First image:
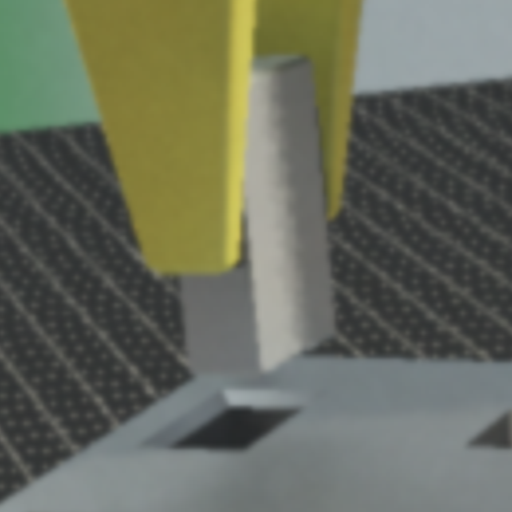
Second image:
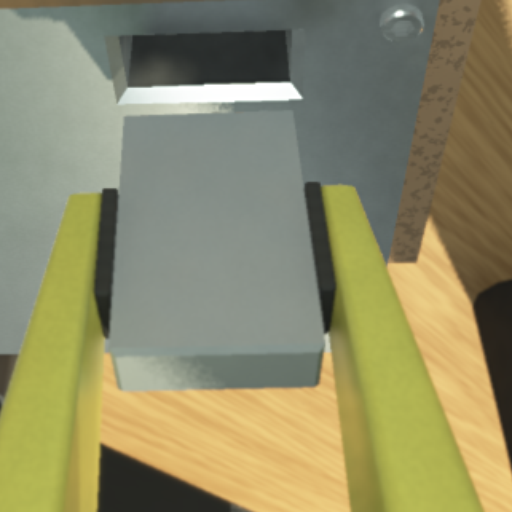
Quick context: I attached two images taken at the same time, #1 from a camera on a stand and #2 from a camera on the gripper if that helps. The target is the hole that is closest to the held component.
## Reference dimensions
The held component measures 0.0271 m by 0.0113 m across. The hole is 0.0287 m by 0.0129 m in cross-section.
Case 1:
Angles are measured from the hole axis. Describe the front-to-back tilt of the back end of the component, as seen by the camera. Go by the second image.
Leaning toward the camera
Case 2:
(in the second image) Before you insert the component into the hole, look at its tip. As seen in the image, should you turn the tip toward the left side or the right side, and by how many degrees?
The right side, 2 degrees
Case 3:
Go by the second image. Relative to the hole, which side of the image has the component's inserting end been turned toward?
Left
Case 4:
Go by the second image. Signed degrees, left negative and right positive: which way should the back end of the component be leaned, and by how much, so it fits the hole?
-2°
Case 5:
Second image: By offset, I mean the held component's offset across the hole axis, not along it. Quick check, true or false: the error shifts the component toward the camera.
False
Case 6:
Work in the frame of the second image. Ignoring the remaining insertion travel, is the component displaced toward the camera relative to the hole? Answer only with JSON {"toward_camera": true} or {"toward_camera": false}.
{"toward_camera": false}
